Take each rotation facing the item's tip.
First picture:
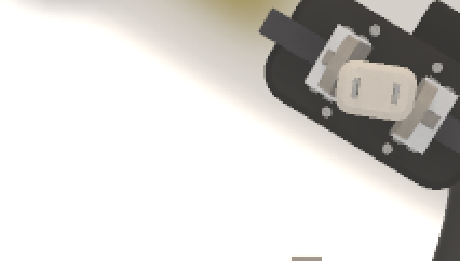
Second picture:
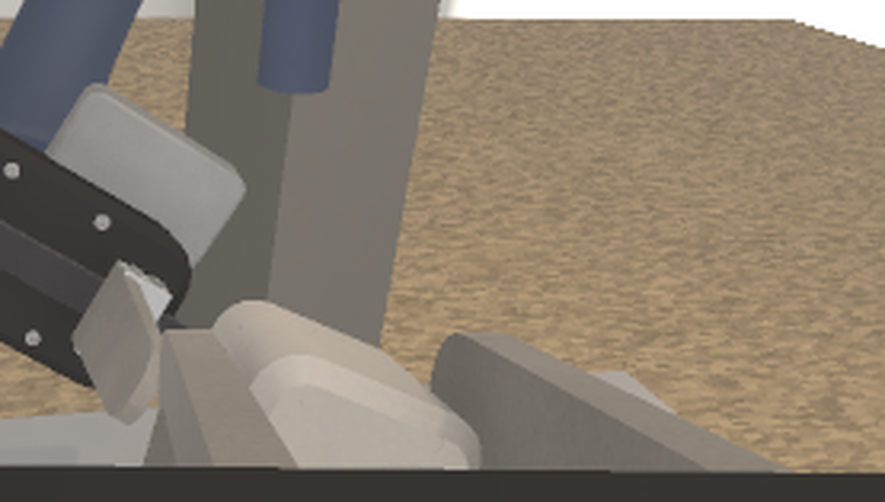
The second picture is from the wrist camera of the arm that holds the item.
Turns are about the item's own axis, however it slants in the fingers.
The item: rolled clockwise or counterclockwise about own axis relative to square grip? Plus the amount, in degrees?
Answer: 22.4° counterclockwise
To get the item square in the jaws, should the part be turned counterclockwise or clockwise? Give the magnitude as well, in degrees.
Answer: 22.4° clockwise
